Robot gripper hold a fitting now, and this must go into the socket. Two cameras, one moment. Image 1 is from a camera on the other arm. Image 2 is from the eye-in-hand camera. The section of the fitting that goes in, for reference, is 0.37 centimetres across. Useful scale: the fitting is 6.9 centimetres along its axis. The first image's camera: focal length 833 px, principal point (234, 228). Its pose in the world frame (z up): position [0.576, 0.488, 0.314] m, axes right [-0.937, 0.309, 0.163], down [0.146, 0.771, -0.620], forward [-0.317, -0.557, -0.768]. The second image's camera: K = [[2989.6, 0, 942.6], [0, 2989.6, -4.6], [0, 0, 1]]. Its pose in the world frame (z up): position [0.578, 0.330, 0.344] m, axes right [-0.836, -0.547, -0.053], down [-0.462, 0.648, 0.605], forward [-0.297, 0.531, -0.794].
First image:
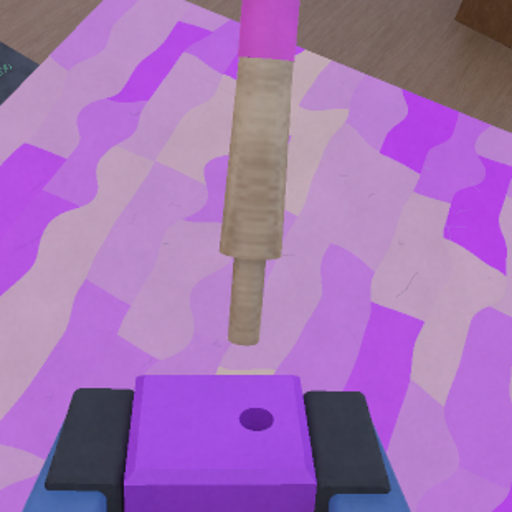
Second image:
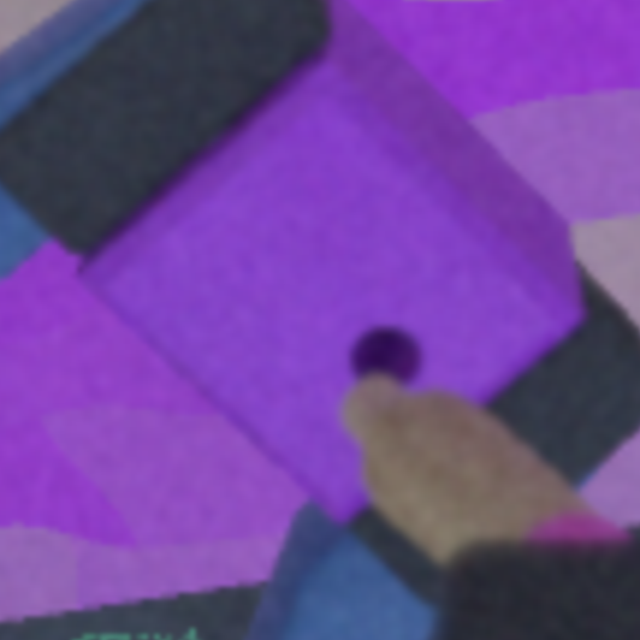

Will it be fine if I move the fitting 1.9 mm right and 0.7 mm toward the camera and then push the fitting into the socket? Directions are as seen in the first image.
Not yet. Tilt the fitting's back end 2° left and 19° toward the camera, pivoting on its tip. Then make that move, and push it straight in.
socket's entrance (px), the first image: (256, 419)
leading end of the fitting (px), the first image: (243, 340)
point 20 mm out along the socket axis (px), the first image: (263, 276)
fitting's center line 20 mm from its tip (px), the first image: (257, 166)
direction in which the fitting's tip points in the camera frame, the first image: [-0.08, 0.98, 0.17]
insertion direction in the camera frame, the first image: [-0.02, 0.88, 0.47]
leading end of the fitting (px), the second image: (373, 408)
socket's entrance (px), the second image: (386, 359)
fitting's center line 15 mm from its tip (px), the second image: (457, 482)
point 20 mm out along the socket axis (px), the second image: (385, 518)
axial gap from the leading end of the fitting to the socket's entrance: 10.9 mm
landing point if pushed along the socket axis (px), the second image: (374, 328)
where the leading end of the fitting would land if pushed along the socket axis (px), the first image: (240, 414)
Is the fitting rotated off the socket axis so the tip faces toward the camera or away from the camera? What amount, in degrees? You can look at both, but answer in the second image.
10° away
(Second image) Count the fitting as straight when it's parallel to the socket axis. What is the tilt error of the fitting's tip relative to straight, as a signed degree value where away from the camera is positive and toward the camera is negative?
+10°
